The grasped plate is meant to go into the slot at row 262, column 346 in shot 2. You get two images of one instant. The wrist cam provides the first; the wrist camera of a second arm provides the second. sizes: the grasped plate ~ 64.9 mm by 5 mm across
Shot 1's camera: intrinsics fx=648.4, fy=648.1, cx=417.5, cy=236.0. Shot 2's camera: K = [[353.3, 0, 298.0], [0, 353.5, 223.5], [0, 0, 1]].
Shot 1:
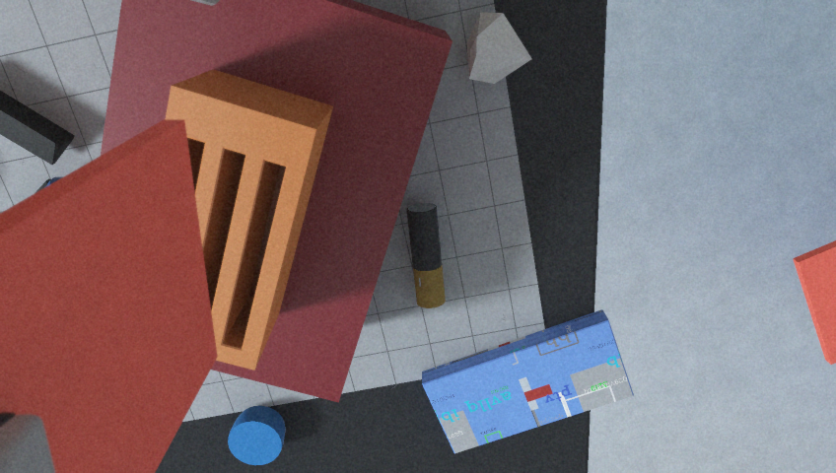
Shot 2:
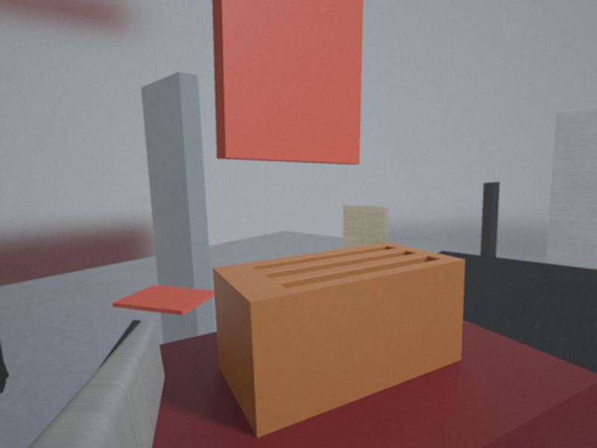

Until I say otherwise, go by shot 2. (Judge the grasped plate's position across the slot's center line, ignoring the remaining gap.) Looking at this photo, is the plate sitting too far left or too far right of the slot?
It's sitting too far left.
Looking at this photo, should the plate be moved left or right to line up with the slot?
It should be moved right.
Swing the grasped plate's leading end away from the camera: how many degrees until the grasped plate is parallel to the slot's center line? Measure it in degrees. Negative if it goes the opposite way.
+1
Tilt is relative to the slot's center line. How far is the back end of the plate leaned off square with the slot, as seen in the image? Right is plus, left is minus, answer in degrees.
2°
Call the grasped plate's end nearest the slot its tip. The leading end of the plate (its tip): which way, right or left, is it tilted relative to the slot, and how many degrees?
Left, 2°
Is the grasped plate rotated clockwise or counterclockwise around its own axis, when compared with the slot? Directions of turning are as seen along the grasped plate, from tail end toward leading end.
Counterclockwise
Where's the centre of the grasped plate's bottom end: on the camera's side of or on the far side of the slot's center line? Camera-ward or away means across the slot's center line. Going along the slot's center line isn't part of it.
Camera's side
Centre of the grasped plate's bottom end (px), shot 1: (192, 246)
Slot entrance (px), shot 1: (213, 249)
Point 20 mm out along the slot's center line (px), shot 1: (193, 275)
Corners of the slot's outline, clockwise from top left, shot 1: (224, 148), (245, 155), (204, 339), (185, 334)
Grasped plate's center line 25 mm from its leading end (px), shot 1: (154, 292)
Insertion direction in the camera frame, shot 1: [0.00, -0.35, 0.93]
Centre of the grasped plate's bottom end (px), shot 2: (299, 162)
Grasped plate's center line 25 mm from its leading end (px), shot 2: (299, 89)
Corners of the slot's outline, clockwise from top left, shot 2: (264, 273), (405, 250), (416, 253), (271, 277)
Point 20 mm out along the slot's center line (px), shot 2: (346, 211)
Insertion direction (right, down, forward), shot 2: [0.03, 0.99, 0.14]
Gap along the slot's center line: 38.8 mm
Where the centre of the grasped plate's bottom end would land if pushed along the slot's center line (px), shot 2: (302, 267)
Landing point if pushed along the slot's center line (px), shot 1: (233, 200)
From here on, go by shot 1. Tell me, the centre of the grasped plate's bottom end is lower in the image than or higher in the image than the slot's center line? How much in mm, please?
16.4 mm higher
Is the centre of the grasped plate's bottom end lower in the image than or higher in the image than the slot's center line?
Higher
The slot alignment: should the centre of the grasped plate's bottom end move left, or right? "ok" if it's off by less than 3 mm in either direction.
Left
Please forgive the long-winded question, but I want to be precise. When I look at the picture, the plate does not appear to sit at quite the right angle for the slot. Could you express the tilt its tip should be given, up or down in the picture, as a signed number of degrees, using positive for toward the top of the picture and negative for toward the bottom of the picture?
-2°
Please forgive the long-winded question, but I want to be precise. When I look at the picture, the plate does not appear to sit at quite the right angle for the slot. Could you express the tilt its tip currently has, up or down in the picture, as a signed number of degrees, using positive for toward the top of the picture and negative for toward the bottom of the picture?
+2°
